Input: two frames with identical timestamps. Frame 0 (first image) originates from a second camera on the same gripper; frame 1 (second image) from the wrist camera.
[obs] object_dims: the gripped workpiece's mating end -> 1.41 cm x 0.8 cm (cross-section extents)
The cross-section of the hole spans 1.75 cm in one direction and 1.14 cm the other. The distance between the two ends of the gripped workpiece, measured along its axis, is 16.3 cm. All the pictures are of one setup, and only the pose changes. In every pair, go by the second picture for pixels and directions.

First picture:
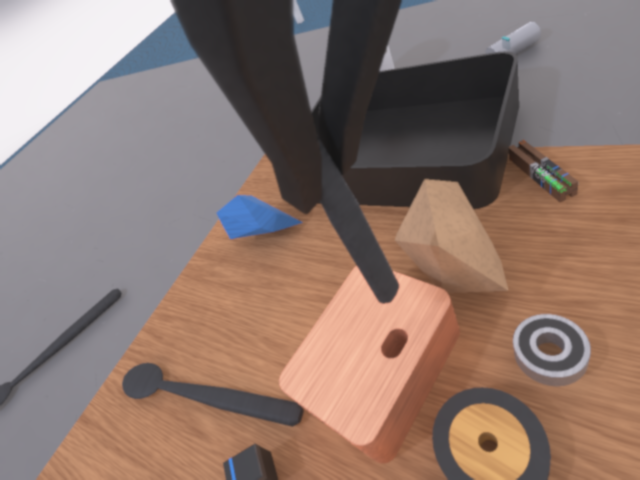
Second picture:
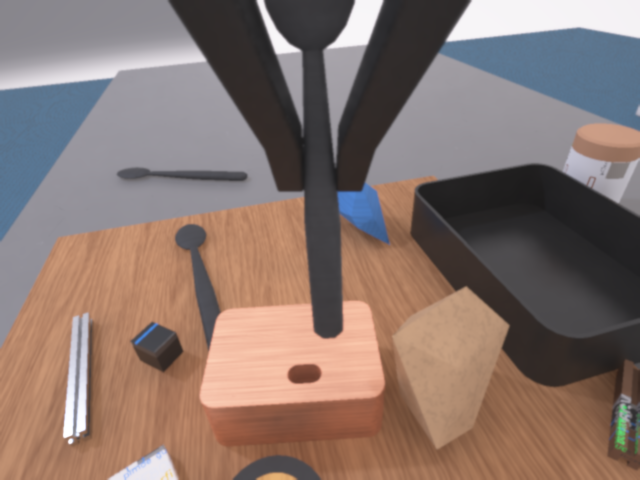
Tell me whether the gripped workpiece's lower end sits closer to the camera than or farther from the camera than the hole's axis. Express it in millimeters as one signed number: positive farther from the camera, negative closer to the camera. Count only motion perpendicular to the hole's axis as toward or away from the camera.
2.0
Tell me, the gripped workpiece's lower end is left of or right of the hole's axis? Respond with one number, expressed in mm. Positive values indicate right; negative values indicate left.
13.4
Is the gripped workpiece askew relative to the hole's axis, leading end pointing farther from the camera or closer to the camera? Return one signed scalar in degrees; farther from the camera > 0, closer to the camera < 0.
-2
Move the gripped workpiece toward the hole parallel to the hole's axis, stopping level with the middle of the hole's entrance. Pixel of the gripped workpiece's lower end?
(330, 367)

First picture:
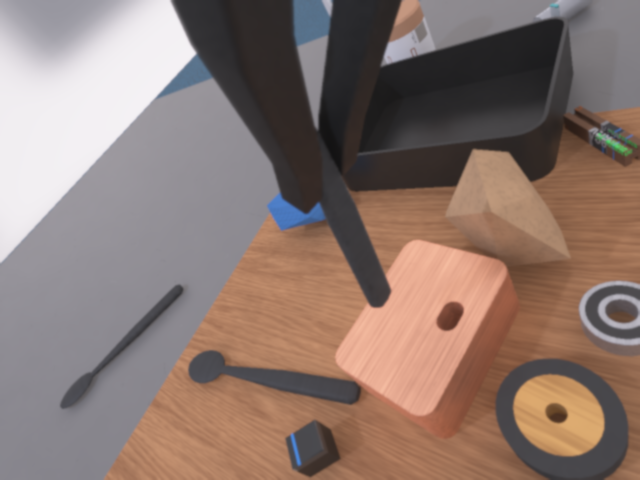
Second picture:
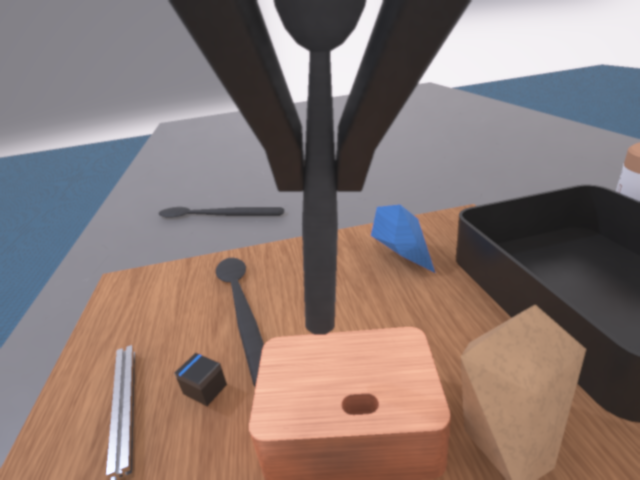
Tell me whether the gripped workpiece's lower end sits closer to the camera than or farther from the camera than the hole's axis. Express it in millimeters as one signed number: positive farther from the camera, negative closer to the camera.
20.9
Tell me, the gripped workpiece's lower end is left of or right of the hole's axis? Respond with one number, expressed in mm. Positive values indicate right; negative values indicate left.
-14.8
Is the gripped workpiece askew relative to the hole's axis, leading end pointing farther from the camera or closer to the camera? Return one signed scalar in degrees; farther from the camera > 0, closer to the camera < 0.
6
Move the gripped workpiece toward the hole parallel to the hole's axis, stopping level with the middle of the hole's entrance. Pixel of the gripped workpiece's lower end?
(325, 372)
